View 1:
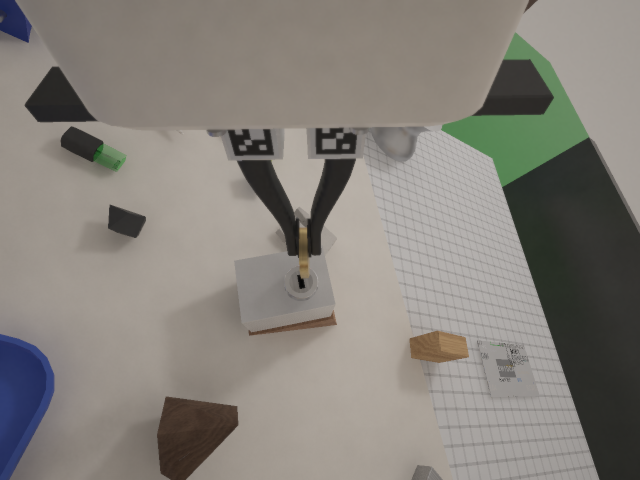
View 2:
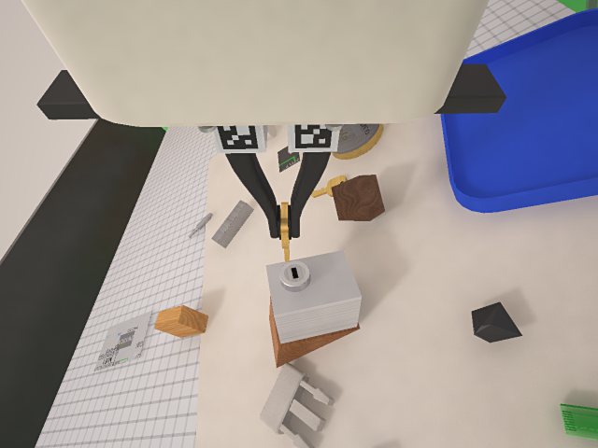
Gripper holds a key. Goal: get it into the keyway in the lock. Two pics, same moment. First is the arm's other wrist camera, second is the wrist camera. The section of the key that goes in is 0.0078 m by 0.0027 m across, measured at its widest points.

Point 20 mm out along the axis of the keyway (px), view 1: (301, 271)
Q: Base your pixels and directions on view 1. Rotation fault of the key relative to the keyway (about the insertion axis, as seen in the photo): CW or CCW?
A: CW
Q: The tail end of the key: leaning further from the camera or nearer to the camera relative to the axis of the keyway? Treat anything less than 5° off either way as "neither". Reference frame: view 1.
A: neither
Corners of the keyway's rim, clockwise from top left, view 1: (296, 275), (302, 274), (305, 288), (299, 289)
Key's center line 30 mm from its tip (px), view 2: (285, 224)
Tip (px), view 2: (287, 259)
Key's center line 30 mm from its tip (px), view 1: (304, 252)
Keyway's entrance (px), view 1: (301, 281)
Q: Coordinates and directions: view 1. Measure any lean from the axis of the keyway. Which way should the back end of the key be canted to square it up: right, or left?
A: It should be canted right.
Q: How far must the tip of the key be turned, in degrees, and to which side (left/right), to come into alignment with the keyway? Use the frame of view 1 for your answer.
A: 2.9 degrees, left
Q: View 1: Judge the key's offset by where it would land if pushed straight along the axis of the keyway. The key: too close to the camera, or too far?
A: Too far
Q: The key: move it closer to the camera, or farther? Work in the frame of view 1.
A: Closer
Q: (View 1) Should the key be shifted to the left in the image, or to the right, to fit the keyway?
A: It should be shifted to the left.
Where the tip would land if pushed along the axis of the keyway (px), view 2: (289, 275)
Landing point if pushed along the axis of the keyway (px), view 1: (306, 278)
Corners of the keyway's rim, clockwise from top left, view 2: (290, 268), (296, 267), (298, 277), (293, 278)
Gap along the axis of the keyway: 16 mm
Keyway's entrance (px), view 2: (294, 273)
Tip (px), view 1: (307, 270)
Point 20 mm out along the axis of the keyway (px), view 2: (292, 253)
